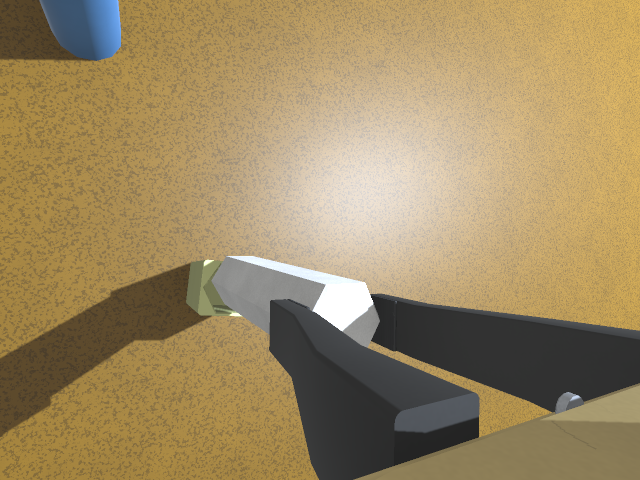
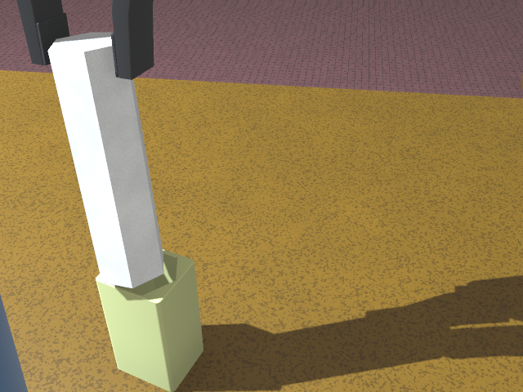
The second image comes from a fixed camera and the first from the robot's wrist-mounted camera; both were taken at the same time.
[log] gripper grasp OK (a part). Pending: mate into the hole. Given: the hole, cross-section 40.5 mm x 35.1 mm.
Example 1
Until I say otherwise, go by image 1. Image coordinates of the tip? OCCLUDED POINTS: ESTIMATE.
(238, 279)
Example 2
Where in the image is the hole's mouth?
(232, 288)
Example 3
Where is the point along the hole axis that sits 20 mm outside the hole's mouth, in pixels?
(239, 290)
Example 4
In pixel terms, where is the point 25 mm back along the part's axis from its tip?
(250, 284)
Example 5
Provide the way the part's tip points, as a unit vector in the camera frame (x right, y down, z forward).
[-0.53, -0.05, 0.84]
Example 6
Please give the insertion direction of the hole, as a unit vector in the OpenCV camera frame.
[-0.45, 0.07, 0.89]
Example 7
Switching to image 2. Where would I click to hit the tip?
(133, 269)
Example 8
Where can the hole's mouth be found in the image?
(145, 269)
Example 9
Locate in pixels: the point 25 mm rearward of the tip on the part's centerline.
(126, 233)
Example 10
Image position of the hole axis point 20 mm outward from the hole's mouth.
(141, 244)
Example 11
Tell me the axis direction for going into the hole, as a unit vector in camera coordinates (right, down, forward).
[0.01, 0.81, 0.59]
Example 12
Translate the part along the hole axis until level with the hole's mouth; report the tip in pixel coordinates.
(135, 276)
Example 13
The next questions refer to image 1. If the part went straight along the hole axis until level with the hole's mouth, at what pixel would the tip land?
(236, 279)
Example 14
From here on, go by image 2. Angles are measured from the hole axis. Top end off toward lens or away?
away
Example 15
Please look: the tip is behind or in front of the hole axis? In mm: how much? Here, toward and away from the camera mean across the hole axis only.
4 mm in front
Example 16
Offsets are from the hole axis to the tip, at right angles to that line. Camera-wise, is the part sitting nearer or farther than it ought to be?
nearer
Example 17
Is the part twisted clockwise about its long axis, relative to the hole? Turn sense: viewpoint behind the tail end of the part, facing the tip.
no
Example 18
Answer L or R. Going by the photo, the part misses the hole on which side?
L
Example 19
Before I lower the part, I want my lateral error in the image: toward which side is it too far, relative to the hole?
The left.
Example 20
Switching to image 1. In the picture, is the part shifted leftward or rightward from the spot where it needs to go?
It's shifted rightward.
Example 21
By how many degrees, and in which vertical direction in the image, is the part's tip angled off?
7° up
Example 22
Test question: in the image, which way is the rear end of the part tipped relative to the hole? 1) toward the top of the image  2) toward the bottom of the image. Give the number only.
2
